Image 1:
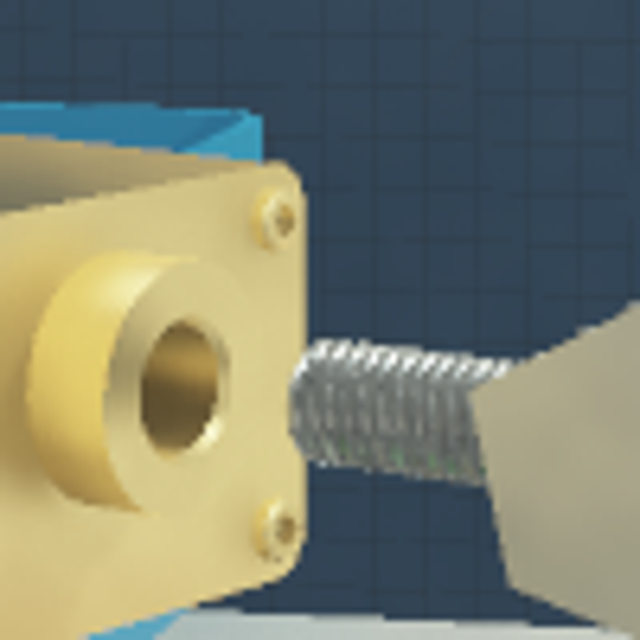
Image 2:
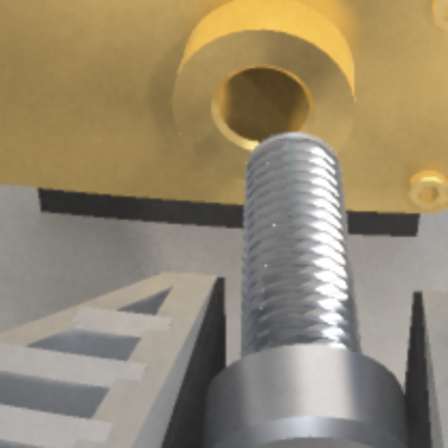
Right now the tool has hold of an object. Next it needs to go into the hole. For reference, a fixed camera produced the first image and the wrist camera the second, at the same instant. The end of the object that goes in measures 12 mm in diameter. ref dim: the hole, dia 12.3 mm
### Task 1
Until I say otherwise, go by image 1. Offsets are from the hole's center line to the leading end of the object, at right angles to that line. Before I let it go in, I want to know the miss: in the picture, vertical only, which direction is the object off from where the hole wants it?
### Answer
Up
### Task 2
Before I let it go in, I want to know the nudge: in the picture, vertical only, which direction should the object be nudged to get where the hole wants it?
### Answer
Down
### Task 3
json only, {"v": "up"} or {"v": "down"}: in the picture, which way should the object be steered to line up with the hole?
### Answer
{"v": "down"}
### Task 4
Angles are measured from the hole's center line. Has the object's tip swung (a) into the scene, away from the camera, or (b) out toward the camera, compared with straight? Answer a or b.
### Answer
b
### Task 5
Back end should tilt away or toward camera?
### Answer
toward
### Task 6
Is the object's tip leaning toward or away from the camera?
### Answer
It's leaning toward the camera.
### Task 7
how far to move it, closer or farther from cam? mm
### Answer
closer, 4.4 mm
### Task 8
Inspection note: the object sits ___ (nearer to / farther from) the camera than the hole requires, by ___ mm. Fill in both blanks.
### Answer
Farther from, 4.4 mm
